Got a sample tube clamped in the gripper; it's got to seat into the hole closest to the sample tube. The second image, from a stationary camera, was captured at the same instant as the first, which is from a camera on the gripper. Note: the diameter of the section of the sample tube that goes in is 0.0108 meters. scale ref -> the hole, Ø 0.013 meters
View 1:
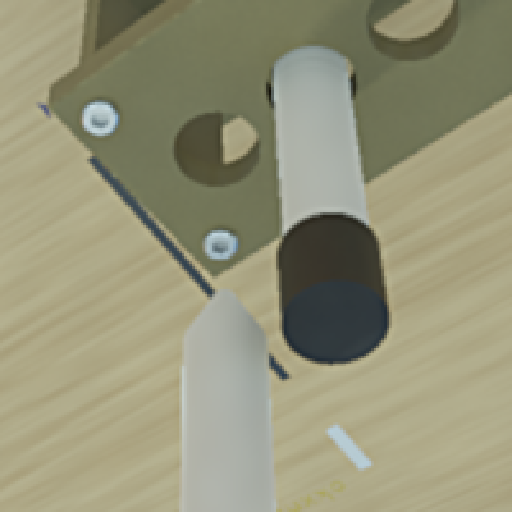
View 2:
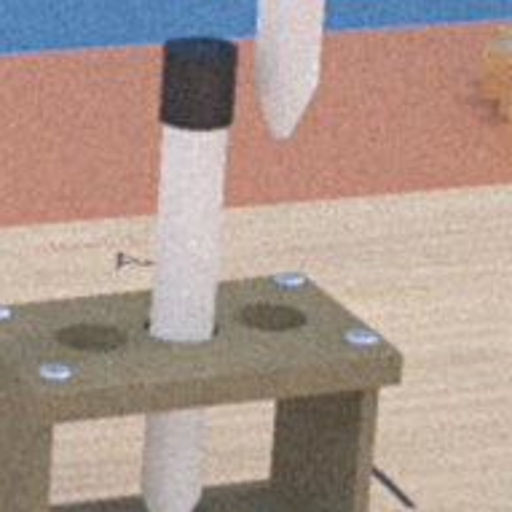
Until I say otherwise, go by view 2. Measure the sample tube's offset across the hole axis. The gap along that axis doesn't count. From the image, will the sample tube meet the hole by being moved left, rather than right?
No

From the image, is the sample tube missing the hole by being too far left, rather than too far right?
Yes

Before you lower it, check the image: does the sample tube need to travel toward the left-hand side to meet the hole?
No
